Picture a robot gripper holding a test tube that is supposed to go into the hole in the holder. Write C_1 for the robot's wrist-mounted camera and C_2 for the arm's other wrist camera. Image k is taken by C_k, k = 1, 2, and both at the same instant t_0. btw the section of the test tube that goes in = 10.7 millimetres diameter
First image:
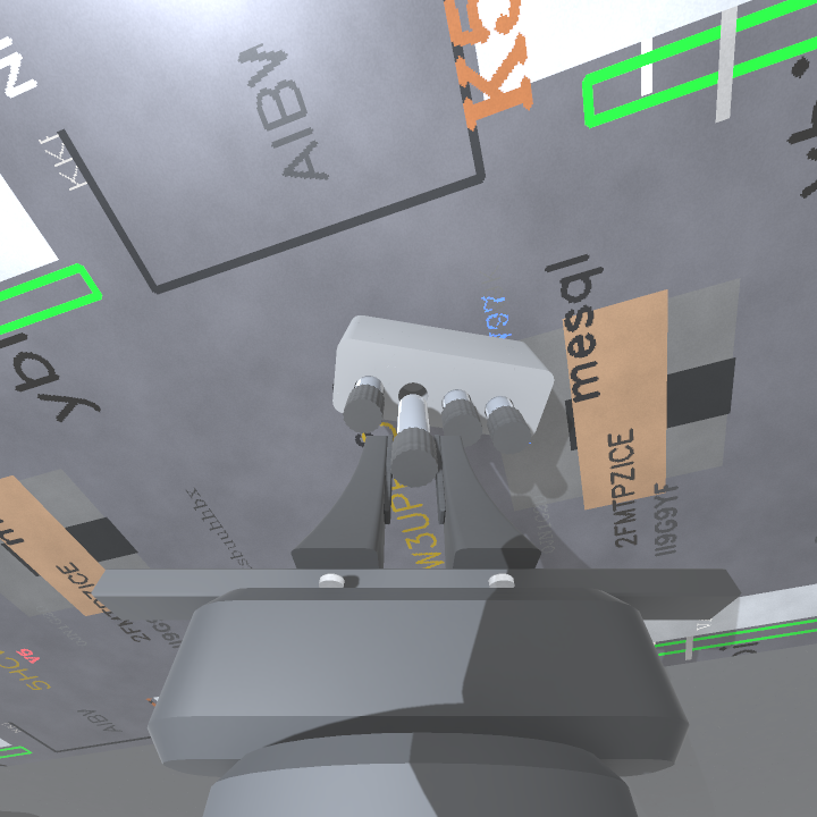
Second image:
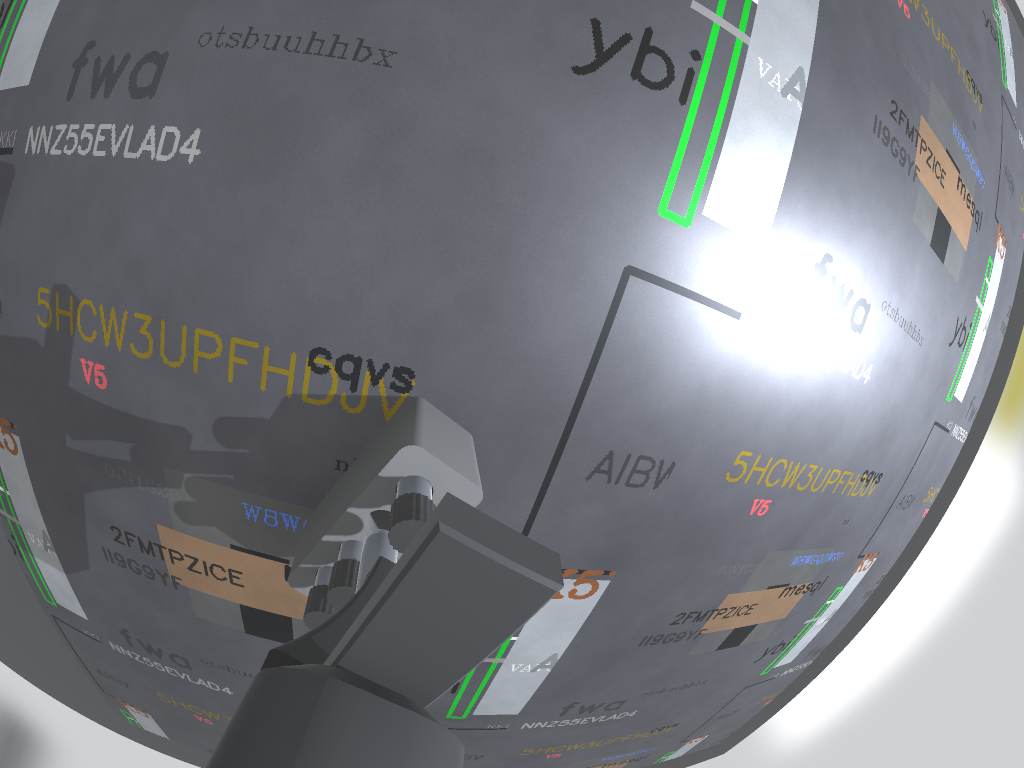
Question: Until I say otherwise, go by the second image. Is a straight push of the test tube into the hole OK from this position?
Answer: Yes. It's lined up and straight, so slide it straight in.
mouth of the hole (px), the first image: (413, 396)
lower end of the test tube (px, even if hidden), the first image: (412, 406)
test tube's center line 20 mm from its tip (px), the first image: (413, 434)
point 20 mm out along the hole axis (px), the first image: (413, 421)
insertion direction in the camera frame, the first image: [0.01, -0.46, 0.89]
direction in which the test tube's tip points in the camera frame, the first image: [0.00, -0.47, 0.89]
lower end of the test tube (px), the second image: (381, 540)
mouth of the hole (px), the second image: (382, 523)
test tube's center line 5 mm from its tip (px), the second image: (379, 551)
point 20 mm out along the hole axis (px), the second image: (378, 568)
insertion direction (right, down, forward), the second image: [-0.18, -0.37, 0.91]
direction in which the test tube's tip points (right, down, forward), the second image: [-0.18, -0.37, 0.91]
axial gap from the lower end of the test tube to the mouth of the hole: 8 mm
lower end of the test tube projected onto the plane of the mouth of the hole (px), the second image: (383, 523)
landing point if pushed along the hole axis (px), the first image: (412, 396)

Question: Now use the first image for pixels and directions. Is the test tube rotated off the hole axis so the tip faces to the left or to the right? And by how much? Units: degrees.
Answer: 0°
